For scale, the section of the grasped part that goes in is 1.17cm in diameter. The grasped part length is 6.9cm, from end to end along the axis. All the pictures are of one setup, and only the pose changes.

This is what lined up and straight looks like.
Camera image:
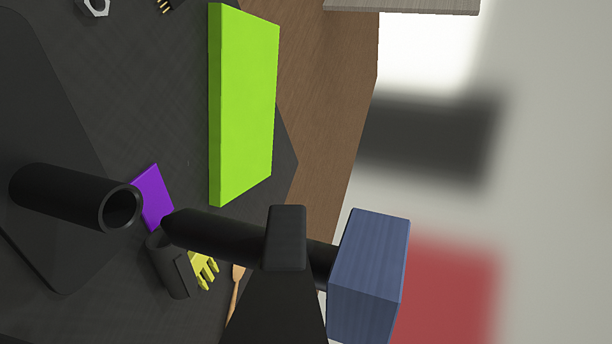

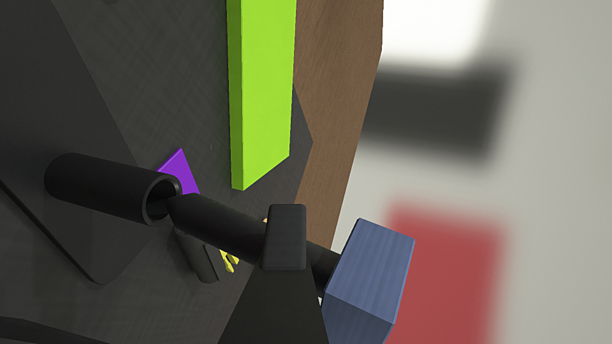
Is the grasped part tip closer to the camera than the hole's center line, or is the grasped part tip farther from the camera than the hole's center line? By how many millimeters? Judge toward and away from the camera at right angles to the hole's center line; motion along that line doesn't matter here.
Farther, 0.1 mm
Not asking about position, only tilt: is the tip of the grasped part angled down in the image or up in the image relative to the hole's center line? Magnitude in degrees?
Up, 8°
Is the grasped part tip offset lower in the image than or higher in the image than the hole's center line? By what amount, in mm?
Lower, 0.1 mm
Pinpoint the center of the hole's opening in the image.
x=163, y=200
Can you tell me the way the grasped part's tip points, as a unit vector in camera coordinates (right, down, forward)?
[-0.90, -0.32, 0.29]

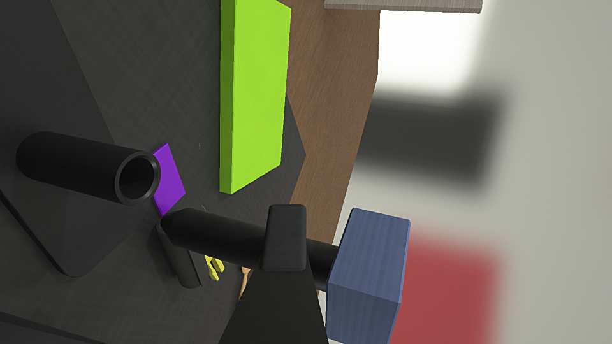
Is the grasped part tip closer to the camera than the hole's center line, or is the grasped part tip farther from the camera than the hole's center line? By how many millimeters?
Farther, 7.7 mm
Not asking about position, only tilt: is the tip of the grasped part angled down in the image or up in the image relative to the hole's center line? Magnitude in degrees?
0°
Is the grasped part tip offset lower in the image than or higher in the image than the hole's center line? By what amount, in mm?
Lower, 10.1 mm
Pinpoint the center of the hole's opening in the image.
x=139, y=178
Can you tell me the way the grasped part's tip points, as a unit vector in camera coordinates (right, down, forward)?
[-0.94, -0.18, 0.28]

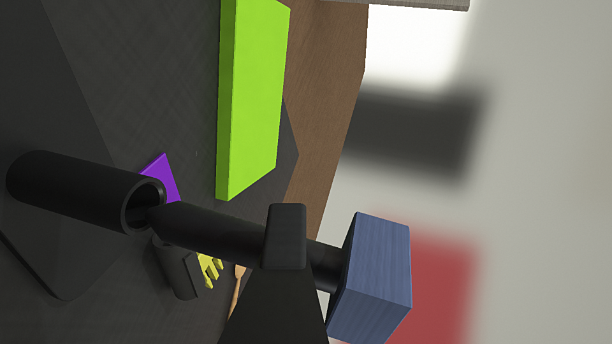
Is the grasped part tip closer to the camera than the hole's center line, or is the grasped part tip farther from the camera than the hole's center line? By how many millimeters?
Farther, 1.7 mm
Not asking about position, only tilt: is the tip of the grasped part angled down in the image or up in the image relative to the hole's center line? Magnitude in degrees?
Up, 1°
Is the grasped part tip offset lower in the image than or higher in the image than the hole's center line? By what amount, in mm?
Lower, 1.5 mm
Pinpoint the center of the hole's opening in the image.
x=145, y=207
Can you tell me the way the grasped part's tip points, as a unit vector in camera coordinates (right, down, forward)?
[-0.96, -0.27, 0.08]

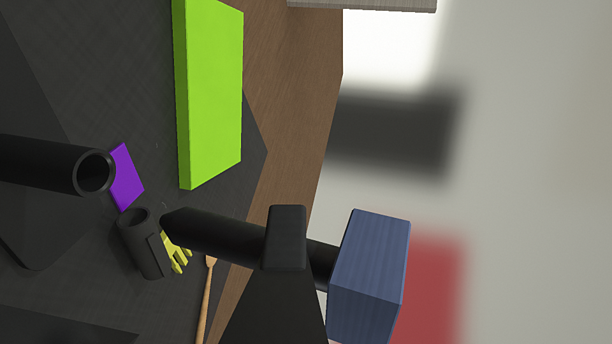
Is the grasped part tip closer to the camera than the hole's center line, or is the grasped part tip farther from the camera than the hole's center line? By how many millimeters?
Closer, 1.4 mm
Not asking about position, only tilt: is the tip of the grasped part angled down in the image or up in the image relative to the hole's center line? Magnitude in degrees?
Up, 4°
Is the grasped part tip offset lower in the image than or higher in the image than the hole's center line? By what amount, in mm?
Lower, 10.1 mm
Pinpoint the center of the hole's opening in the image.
x=95, y=173
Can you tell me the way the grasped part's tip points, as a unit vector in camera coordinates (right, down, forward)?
[-0.94, -0.20, 0.27]

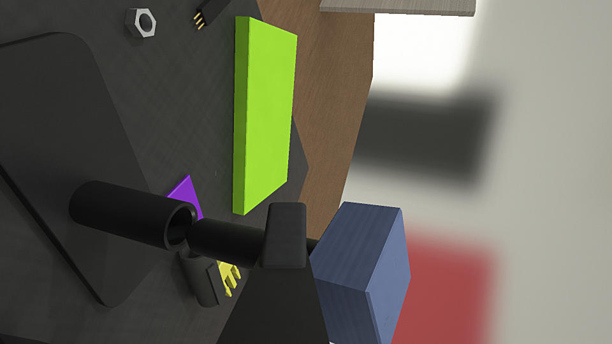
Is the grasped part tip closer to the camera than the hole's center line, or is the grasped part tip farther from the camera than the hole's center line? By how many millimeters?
Farther, 2.7 mm
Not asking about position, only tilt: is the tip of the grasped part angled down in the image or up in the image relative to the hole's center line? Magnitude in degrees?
Down, 1°
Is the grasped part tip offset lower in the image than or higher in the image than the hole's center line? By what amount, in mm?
Lower, 1.2 mm
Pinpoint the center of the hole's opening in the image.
x=182, y=226
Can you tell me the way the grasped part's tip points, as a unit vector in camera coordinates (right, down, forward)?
[-0.84, -0.05, 0.53]

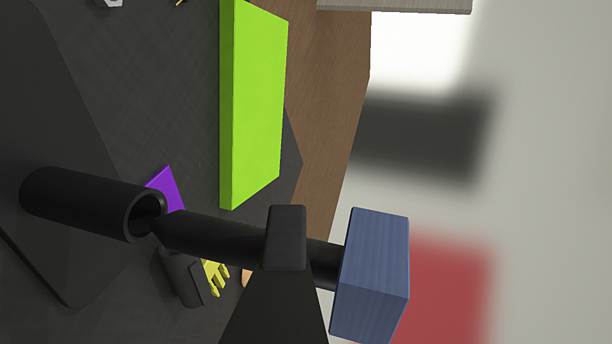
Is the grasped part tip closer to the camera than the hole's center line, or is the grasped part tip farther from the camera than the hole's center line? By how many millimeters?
Farther, 0.8 mm
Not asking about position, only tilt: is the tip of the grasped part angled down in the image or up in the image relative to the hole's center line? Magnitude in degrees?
Down, 1°
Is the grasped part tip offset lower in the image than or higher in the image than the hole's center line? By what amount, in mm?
Lower, 1.5 mm
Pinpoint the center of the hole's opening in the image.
x=147, y=216
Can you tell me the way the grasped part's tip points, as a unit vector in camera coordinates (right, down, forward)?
[-0.97, -0.18, 0.17]

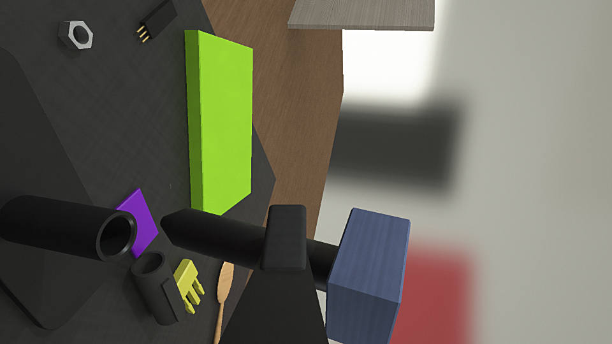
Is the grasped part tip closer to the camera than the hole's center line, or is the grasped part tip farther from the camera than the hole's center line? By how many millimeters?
Closer, 4.8 mm
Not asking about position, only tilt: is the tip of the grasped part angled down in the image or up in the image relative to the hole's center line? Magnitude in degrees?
Up, 5°
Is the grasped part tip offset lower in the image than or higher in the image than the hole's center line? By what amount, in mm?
Higher, 6.9 mm
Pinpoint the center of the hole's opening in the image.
x=118, y=236
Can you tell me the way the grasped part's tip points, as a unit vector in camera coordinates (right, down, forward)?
[-0.94, -0.18, 0.28]
